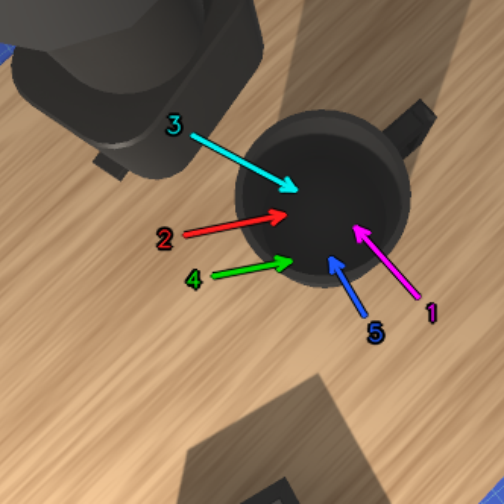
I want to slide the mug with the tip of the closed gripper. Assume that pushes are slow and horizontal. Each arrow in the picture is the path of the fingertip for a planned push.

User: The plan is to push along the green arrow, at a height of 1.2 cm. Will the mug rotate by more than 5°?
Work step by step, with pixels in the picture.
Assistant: The push goes from [213, 276] to [289, 261].
In the picture, it goes mostly right.
The center of mass is at [332, 203]. Projected to the push's height, it's at [332, 210].
The push's line passes below the center of mass.
Pushing right, below the center of mass, turns it counterclockwise.
Answer: Yes
